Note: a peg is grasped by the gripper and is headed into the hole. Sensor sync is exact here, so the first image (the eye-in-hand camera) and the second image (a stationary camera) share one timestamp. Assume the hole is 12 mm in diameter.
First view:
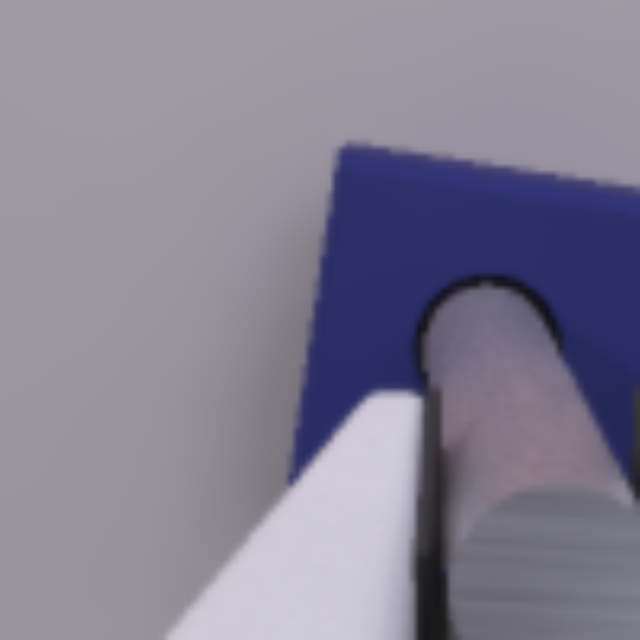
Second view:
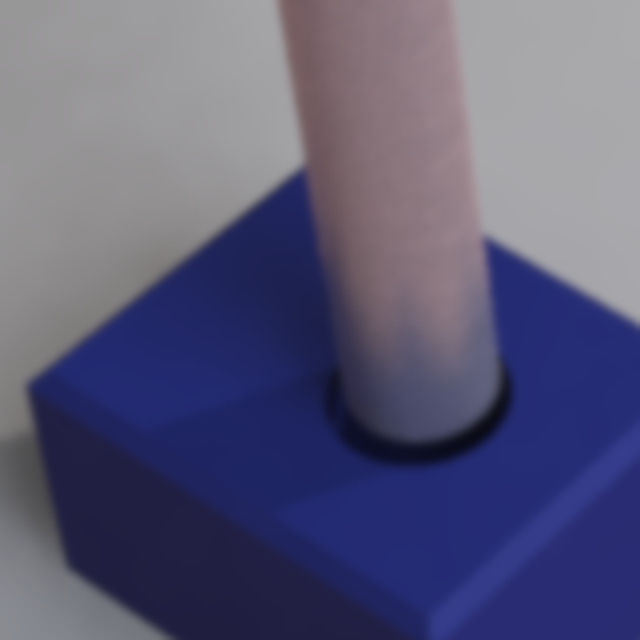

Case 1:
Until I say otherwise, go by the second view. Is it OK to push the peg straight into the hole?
Yes. It's lined up and straight, so push it straight in.
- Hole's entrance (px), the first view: (488, 348)
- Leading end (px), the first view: (486, 347)
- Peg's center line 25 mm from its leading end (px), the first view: (500, 394)
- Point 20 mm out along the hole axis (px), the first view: (489, 384)
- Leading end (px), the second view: (422, 381)
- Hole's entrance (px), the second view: (418, 395)
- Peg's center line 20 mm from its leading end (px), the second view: (389, 159)
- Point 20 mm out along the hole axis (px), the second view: (393, 169)
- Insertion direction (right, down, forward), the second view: [0.00, 0.74, 0.68]
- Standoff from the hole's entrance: 1.4 mm
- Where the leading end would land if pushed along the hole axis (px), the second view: (423, 396)
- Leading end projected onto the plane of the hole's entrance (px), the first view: (486, 345)

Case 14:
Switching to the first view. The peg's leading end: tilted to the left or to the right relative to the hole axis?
Left

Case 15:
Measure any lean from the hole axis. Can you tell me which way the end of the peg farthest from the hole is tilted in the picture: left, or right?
Right
